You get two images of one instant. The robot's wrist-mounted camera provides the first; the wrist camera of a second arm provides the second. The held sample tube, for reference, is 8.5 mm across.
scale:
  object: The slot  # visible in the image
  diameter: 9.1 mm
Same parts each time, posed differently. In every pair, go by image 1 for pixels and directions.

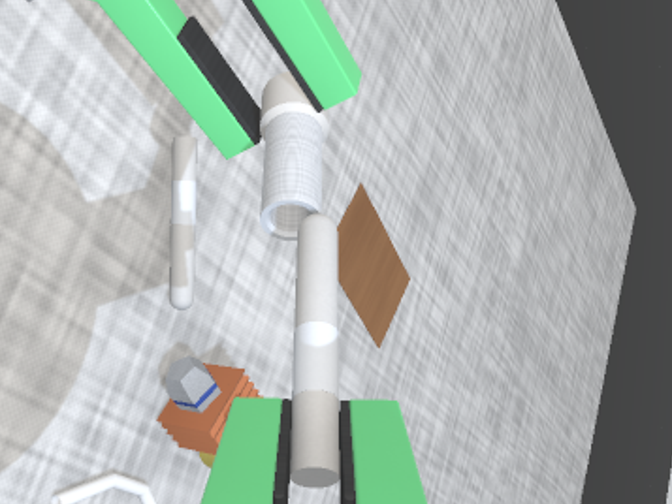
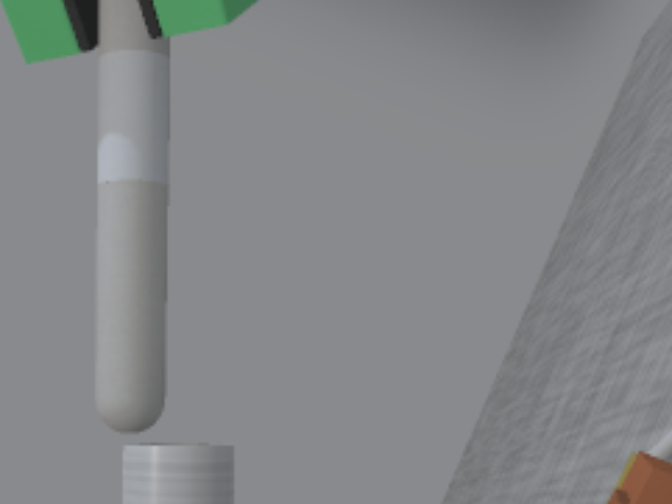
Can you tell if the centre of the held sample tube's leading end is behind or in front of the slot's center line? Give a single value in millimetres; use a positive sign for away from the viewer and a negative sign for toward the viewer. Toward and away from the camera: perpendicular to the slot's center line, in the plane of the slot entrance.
-2.3
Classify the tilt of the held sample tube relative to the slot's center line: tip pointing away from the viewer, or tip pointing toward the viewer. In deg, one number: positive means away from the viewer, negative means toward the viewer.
0
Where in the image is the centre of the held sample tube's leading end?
(317, 218)

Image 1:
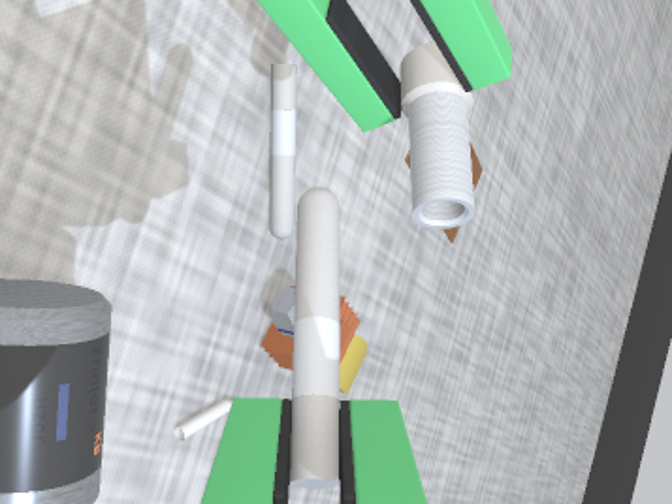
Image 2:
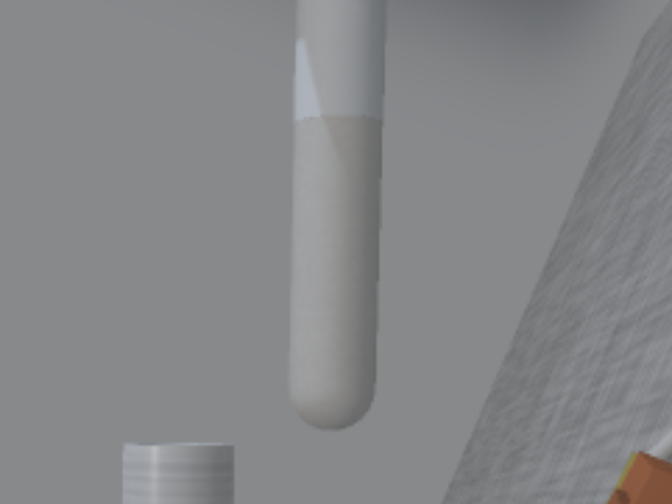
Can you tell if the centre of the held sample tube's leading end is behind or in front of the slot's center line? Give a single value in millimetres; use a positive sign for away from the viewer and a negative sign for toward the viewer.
-15.4
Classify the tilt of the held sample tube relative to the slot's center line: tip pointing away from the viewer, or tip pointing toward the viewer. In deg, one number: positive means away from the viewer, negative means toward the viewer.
0
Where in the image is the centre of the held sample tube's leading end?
(318, 190)

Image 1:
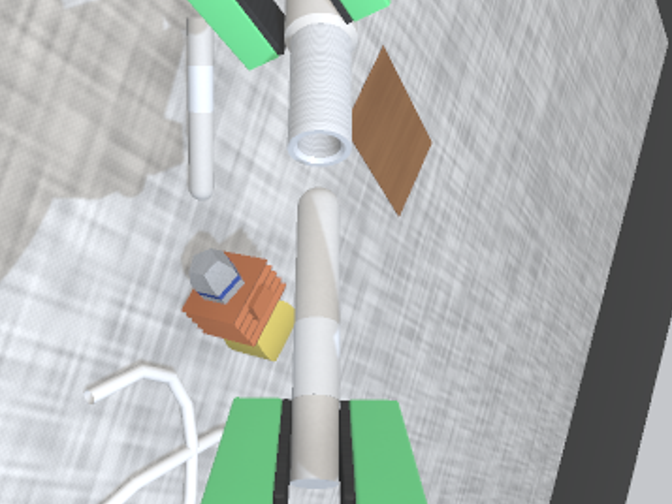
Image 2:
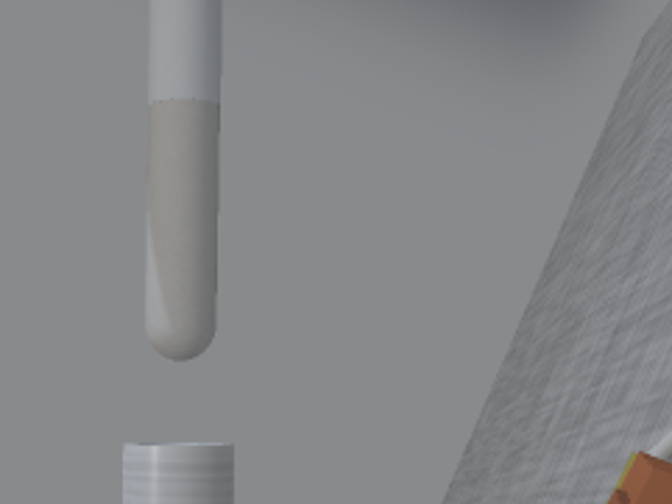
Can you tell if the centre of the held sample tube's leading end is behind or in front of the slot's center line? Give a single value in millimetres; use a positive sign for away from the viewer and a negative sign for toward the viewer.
-0.1
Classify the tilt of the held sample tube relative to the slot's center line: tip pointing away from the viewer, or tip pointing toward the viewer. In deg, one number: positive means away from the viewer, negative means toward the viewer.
0
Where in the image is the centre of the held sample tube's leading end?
(318, 190)

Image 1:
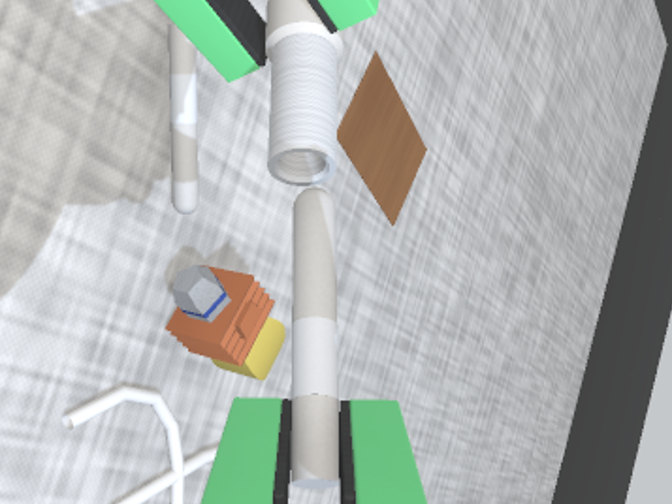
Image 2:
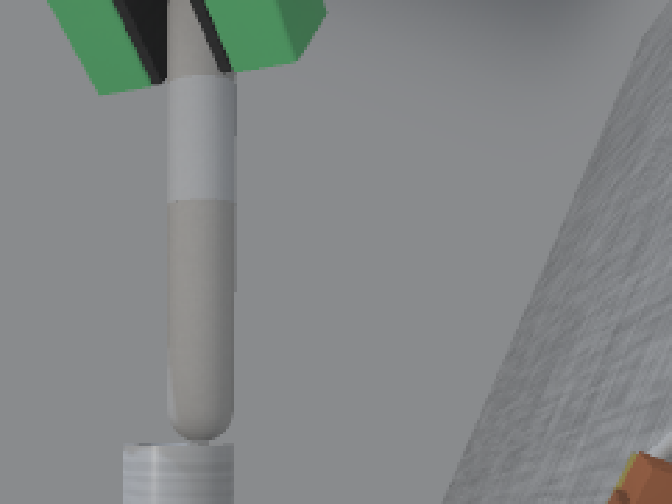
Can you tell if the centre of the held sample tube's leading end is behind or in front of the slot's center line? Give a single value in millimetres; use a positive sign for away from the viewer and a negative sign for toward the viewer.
8.2
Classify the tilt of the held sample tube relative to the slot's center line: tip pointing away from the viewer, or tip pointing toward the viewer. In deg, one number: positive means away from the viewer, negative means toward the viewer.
0
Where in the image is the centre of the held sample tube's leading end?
(314, 190)
